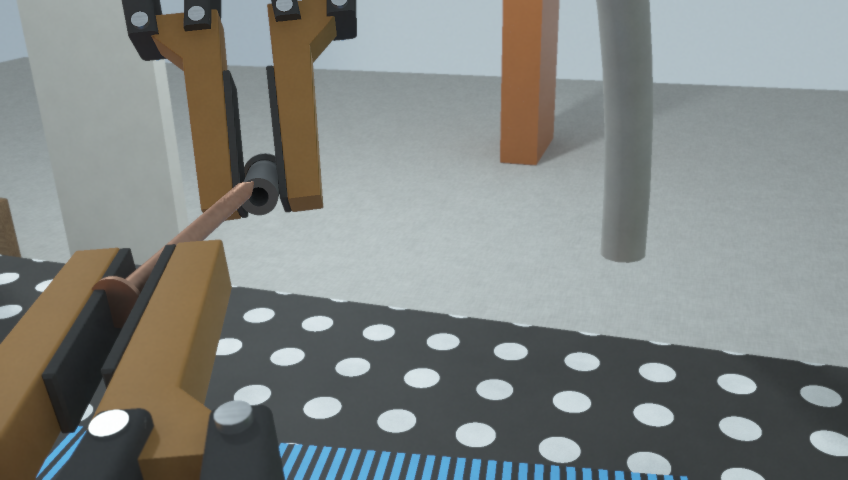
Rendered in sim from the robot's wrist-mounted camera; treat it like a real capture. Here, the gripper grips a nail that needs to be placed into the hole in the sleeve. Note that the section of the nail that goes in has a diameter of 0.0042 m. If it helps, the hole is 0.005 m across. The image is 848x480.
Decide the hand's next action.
Swing the nail's rear end 16 deg to the right and 6 deg toward the top of the picture, pivoting on its tip. Shift the nail 0.6 mm to the right and 4.9 mm toward the bottom of the picture. Then slide it straight in.
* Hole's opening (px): [258, 196]
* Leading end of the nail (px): [252, 182]
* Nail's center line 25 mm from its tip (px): [210, 219]
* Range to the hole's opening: 20.2 cm

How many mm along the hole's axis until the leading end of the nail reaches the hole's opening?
Hard to tell from nearly end-on: roughly 0 to 13 mm. A look from the side would settle it.
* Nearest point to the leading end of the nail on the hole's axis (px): [256, 202]
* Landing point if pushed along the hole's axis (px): [254, 177]
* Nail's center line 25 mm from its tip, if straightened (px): [243, 208]
